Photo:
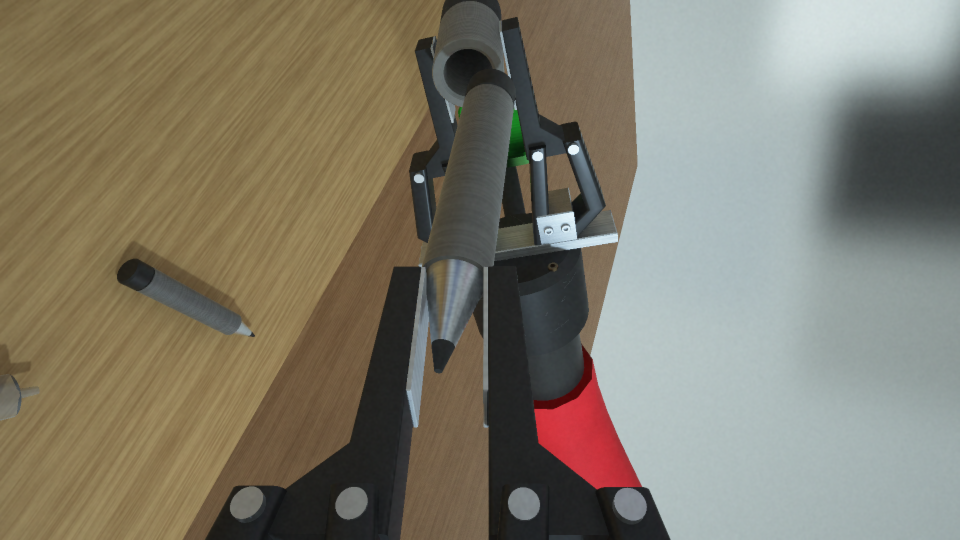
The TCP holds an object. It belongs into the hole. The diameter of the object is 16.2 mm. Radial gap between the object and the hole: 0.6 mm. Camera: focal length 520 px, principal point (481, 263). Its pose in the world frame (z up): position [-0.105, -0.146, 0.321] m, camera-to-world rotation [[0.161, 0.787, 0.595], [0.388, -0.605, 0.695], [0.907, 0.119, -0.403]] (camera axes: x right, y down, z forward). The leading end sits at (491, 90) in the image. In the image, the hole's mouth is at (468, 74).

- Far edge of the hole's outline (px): (468, 98)
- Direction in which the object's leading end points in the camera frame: [0.11, -0.73, 0.67]
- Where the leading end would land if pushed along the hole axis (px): (491, 73)

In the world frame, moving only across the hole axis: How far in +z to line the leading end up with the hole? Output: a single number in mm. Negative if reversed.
-7.5

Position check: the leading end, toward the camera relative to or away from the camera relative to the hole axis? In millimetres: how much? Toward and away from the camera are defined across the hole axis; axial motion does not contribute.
0.7 mm toward

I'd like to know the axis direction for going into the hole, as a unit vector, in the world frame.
[-0.13, 0.92, -0.36]

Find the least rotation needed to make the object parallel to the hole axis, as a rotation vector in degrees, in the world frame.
[-6, -1, -1]

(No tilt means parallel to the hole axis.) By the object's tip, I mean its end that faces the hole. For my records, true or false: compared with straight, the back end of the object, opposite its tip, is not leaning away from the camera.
False

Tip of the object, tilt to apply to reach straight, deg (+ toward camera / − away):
-3°

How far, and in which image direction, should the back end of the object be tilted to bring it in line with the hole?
6° to the right

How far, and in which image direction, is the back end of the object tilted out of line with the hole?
6° to the left
